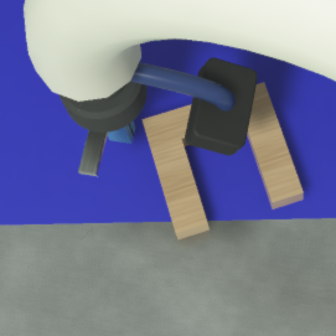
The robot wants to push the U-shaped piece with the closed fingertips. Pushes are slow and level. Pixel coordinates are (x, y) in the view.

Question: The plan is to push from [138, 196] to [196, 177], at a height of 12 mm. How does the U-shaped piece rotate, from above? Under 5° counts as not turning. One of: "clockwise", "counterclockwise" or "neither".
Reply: counterclockwise
